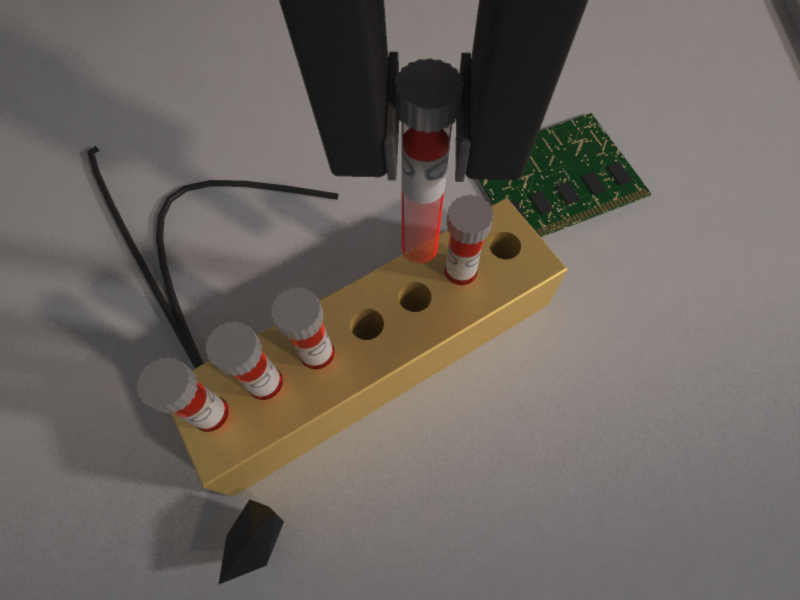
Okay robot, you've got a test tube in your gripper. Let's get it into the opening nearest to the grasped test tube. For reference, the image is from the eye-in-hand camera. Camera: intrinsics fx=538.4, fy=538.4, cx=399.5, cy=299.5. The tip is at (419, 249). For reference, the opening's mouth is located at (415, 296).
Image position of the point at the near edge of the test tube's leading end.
(419, 263)
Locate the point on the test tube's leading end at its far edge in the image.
(419, 235)
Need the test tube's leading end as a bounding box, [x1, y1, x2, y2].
[403, 235, 435, 263]
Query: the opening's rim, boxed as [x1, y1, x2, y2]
[398, 282, 431, 312]
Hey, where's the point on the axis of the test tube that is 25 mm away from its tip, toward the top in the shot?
(422, 204)
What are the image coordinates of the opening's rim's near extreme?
(414, 312)
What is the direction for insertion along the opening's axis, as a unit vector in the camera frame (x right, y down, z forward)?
[0.02, 0.42, 0.91]
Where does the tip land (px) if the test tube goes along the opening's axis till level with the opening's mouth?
(418, 289)
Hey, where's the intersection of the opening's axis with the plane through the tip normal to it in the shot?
(415, 258)
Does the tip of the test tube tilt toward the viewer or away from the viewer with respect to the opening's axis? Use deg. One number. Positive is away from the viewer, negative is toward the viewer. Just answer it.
0.0
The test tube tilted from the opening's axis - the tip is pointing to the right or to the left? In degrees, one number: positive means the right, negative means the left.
-1.2
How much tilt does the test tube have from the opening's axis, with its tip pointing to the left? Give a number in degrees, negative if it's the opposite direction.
1.2
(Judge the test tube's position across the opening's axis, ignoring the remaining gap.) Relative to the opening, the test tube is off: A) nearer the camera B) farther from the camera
B
